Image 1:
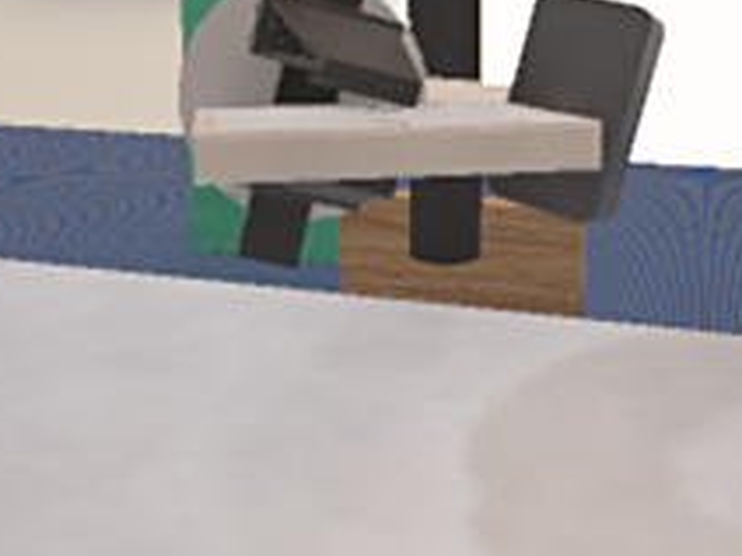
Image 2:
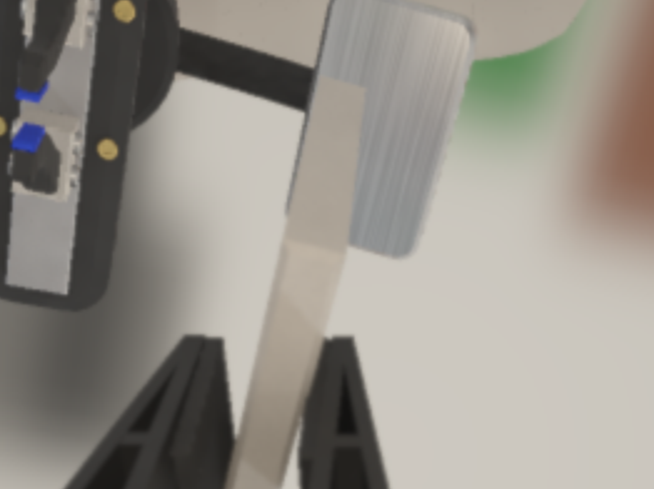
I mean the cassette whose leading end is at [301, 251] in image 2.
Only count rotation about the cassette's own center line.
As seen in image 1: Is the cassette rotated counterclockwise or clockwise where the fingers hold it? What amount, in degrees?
Counterclockwise, 15°

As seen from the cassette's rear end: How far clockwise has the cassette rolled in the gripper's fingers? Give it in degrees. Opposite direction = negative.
15

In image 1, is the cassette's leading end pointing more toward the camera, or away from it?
Toward
